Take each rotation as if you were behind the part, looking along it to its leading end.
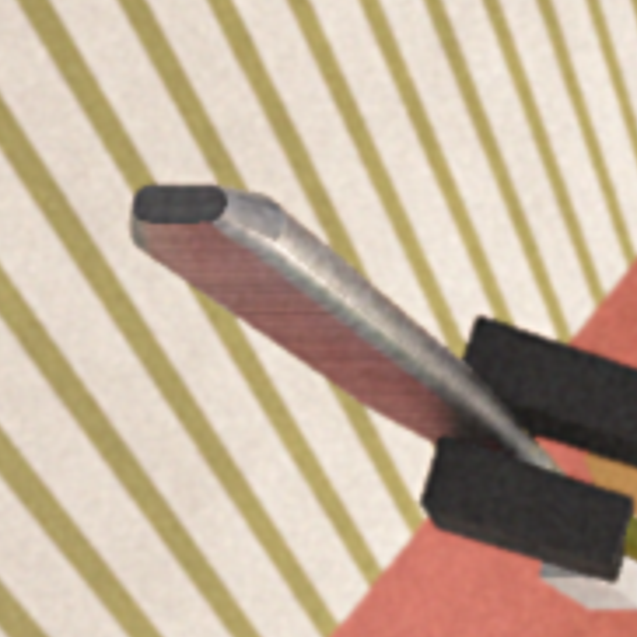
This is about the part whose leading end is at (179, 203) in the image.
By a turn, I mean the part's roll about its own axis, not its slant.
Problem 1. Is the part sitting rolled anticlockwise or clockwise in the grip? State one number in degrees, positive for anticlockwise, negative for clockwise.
-14.0
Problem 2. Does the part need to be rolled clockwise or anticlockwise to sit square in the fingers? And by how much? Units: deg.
anticlockwise, 14.0°
